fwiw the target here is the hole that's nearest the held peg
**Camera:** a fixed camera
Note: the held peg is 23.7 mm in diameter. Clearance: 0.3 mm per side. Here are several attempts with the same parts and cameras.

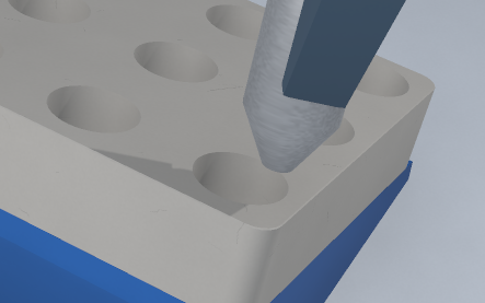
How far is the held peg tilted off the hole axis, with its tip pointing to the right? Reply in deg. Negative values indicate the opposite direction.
1

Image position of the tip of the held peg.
(277, 164)

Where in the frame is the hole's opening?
(240, 177)

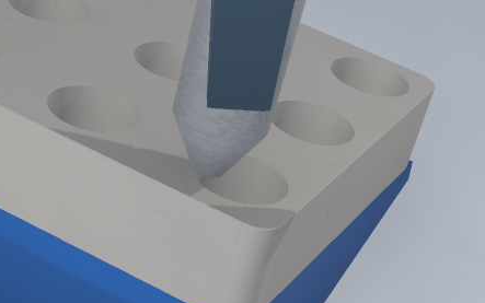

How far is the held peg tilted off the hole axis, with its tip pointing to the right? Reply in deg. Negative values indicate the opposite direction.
0

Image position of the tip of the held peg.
(207, 169)

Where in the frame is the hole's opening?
(240, 177)

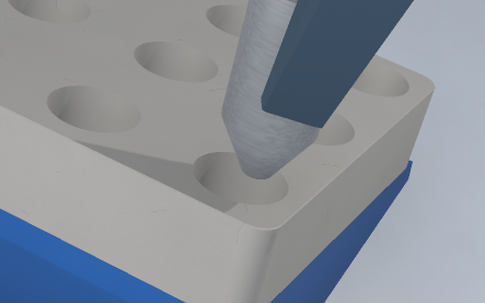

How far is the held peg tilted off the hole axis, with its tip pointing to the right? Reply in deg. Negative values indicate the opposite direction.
0

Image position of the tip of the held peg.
(256, 169)

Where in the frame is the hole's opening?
(240, 177)

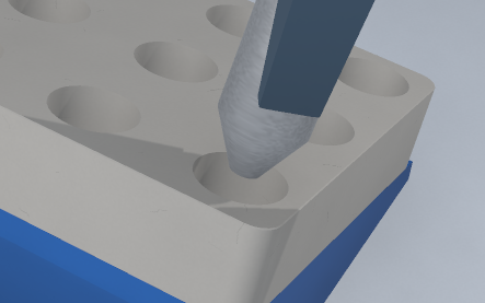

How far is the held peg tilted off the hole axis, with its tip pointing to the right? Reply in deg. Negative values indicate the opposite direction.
-6

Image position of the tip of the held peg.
(244, 170)

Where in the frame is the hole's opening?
(240, 177)

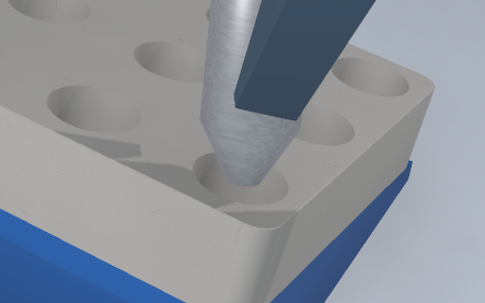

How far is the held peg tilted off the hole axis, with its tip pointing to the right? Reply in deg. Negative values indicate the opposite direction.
9

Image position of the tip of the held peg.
(243, 180)

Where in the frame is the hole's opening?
(240, 177)
